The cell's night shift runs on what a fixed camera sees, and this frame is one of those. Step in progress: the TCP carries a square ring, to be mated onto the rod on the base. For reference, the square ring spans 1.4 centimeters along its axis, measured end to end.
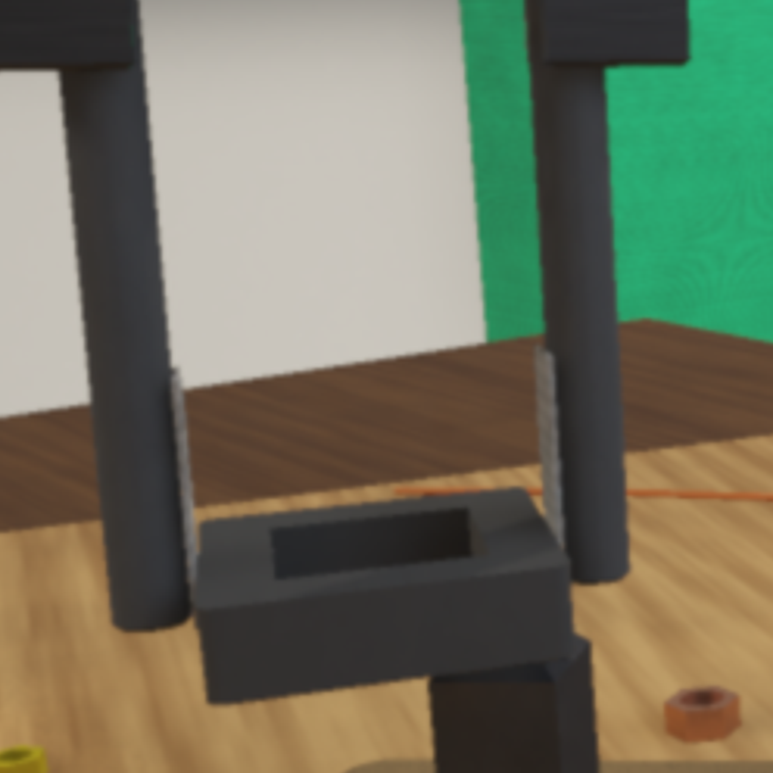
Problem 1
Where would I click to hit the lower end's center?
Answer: (385, 630)

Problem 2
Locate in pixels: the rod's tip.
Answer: (510, 648)

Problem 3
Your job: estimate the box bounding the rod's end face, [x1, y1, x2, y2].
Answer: [443, 631, 574, 665]

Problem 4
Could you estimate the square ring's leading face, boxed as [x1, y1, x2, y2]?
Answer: [206, 566, 579, 709]

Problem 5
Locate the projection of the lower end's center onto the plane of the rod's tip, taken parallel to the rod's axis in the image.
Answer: (388, 658)

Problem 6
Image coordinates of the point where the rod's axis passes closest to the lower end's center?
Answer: (508, 620)

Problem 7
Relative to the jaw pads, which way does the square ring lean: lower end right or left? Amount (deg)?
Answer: 1 degree right

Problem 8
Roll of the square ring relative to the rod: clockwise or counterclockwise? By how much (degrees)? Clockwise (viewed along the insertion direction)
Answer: 25 degrees counterclockwise
